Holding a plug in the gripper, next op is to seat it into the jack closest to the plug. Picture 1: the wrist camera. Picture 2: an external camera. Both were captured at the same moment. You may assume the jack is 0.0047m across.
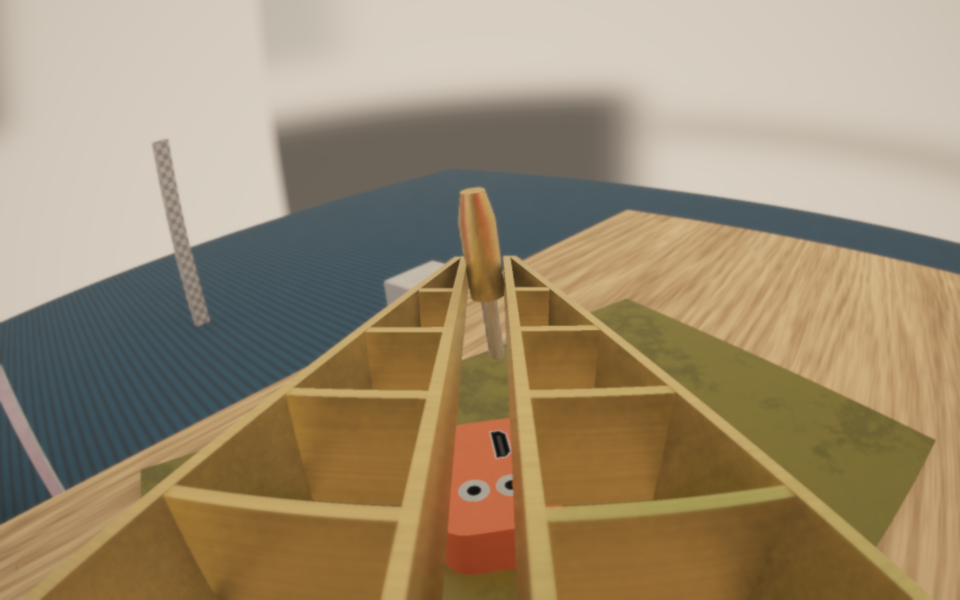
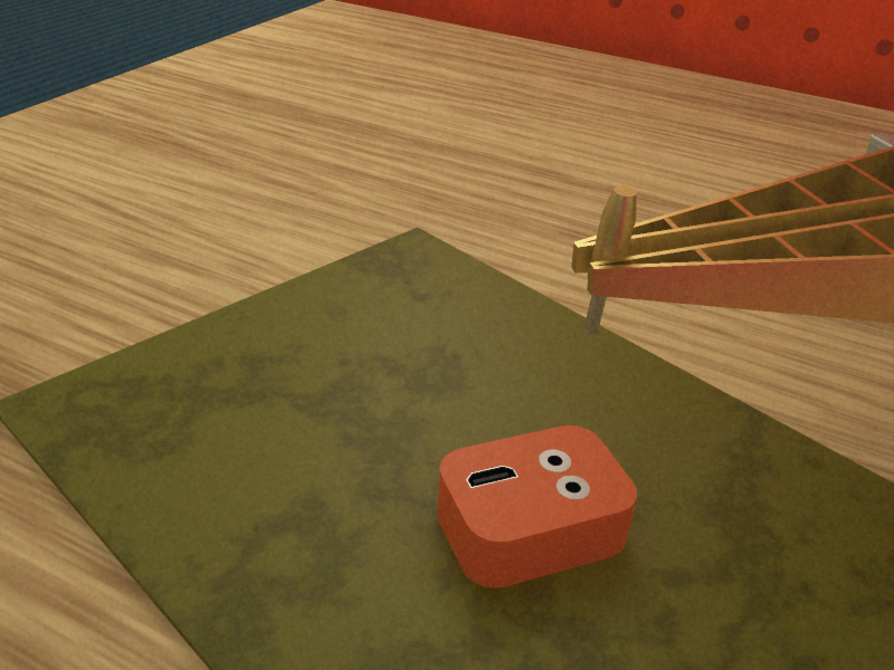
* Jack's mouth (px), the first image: [511, 485]
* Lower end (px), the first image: [497, 357]
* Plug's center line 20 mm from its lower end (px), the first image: [486, 287]
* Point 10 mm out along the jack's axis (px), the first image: [510, 461]
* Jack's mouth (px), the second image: [555, 460]
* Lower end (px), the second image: [590, 332]
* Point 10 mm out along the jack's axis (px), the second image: [559, 436]
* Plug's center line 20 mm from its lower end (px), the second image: [605, 272]
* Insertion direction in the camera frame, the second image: [-0.05, 0.82, 0.57]
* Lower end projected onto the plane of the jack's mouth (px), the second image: [567, 463]
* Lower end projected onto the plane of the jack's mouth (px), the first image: [506, 492]
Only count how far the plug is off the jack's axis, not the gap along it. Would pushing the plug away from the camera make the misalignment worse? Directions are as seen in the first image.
No
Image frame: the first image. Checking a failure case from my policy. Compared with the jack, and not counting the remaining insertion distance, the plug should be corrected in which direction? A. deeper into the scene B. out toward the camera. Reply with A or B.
A
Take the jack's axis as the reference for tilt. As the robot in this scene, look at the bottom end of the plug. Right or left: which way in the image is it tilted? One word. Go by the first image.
right
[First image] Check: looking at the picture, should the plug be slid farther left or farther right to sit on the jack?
Farther right
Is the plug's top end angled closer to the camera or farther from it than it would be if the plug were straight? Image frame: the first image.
It's angled closer to the camera.
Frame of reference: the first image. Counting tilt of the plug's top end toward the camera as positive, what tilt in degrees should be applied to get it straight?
-2°
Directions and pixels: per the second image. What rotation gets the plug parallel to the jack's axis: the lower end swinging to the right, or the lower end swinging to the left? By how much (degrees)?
Right, 3 degrees
